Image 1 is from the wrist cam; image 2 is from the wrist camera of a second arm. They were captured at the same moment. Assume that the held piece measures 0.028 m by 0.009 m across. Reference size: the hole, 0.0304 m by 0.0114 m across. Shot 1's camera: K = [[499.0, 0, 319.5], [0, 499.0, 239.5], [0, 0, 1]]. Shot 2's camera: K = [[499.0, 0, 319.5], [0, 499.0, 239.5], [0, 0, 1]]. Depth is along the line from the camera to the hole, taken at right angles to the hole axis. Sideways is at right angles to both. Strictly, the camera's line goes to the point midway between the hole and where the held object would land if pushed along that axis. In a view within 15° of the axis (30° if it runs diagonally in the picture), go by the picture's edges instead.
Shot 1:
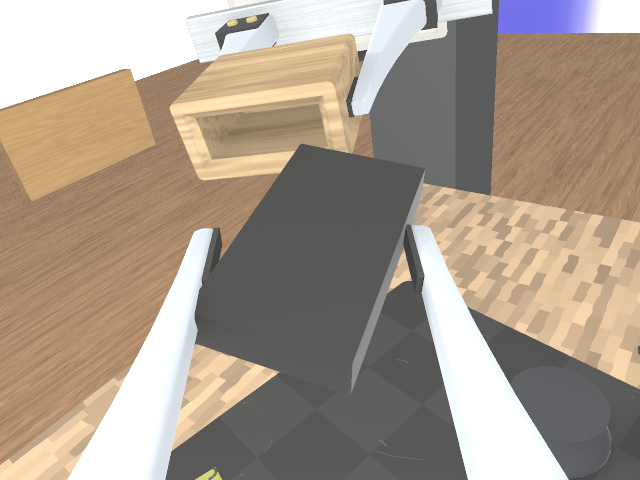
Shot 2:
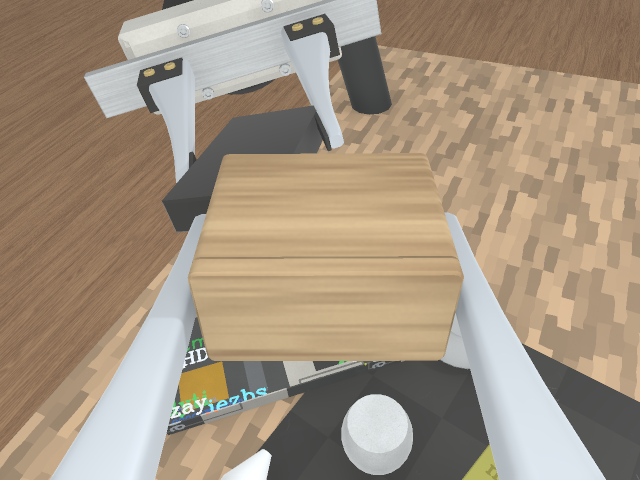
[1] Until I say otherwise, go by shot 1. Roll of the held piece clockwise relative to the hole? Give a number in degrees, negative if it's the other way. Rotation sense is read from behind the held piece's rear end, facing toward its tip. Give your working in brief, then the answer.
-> Across its tip, its midline runs from (305, 158) to (420, 182)
Matched to the hole, that would run from (307, 169) to (420, 171)
So it's rolled about 13° clockwise
Answer: 13

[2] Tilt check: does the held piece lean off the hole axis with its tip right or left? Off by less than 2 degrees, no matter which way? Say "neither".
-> Right

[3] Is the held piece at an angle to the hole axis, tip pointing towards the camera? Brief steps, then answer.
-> Tip at (361, 170)
50 mm back along its center line: (265, 354)
If it were straight, that would be at (319, 347)
The difference has a component of 32.2 px away from the camera
At about 4.08 px/mm, that's 32.2 / 4.08 = 7.9 mm
Its rear end leans asin(7.9 / 50) = 9° that way, so its tip points towards the camera
Answer: Yes

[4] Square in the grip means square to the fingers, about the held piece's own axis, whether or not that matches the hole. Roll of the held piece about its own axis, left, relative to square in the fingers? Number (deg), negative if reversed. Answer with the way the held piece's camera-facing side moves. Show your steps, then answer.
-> Across its tip, its midline runs from (305, 158) to (420, 182)
Square in the fingers, that would run from (305, 157) to (420, 183)
So it's rolled about 1° left
Answer: 1
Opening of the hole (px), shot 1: (259, 136)
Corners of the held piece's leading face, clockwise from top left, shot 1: (304, 144), (422, 168), (418, 196), (306, 172)
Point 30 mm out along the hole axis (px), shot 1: (215, 210)
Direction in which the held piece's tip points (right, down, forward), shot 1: [0.35, -0.67, 0.65]
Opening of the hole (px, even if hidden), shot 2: (325, 196)
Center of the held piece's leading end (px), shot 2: (221, 213)
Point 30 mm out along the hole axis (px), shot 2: (324, 127)
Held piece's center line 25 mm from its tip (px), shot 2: (254, 162)
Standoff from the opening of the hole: 5.5 mm
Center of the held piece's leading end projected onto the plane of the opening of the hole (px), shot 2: (217, 229)
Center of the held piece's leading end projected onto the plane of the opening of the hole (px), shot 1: (364, 158)

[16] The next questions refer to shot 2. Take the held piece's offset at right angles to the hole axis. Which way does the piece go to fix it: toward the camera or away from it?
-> Toward the camera, 12.5 mm.

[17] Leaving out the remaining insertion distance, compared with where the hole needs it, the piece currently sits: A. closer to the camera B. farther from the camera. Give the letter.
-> B

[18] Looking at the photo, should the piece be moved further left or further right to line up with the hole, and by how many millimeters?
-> Further right, 21.6 mm

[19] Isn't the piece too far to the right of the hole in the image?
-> No

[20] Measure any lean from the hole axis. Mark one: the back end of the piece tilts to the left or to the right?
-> right
